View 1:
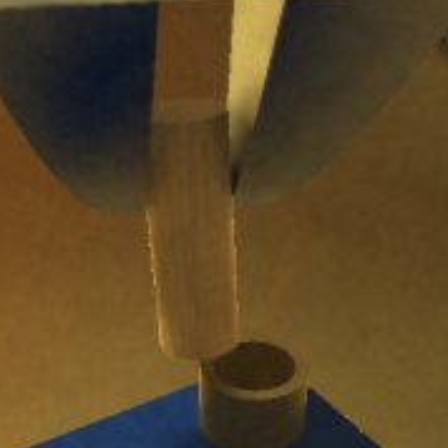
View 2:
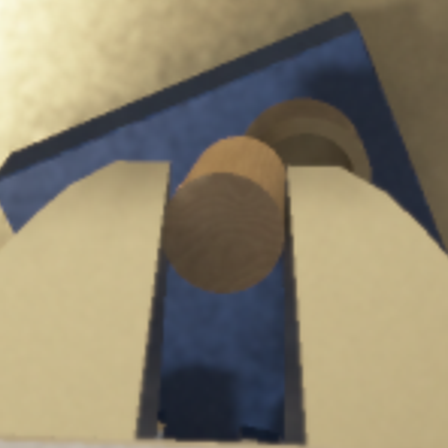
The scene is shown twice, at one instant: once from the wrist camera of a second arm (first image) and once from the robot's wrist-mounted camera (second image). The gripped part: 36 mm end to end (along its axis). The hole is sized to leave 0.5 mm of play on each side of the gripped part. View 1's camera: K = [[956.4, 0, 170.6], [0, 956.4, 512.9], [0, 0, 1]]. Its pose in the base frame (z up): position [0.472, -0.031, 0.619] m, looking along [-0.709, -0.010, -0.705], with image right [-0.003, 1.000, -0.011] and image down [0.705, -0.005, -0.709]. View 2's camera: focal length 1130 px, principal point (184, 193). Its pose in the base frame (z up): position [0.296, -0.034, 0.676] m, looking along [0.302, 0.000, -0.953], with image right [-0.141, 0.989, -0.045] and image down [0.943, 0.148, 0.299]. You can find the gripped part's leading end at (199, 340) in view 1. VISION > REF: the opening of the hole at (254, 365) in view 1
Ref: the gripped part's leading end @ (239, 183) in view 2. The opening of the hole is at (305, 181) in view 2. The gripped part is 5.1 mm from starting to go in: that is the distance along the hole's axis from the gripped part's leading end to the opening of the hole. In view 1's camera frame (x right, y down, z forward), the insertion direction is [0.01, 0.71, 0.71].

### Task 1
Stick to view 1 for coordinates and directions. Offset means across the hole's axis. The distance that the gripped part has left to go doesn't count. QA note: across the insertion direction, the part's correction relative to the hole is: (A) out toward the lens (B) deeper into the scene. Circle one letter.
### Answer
B
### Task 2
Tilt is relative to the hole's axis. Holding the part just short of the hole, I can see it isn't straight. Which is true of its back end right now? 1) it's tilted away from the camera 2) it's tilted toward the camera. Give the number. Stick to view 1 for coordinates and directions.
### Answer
1
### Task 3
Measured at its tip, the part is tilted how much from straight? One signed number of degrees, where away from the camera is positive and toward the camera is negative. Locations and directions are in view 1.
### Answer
-7.8°
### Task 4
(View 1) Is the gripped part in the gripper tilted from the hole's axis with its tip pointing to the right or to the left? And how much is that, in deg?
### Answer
Right, 4.7°
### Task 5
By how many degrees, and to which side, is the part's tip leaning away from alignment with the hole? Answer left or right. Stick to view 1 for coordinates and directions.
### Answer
4.7 degrees, right
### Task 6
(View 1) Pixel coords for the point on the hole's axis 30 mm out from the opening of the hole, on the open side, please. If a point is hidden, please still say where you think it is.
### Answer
(264, 197)
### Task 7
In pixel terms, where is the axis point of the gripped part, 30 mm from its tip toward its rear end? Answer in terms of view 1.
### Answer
(185, 154)
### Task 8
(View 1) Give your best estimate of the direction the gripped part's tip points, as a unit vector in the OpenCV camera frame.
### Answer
[0.08, 0.80, 0.60]
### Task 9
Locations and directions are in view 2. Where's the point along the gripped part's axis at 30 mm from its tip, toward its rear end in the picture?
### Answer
(226, 222)
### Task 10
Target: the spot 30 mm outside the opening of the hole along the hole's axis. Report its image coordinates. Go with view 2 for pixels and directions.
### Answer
(320, 256)
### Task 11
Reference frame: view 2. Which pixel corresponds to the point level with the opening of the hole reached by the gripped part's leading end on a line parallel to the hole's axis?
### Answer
(239, 173)
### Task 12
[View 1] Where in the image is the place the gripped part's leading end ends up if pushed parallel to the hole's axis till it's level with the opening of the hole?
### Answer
(199, 366)
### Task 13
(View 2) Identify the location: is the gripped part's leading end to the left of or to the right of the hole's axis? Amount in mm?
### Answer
Left, 9 mm
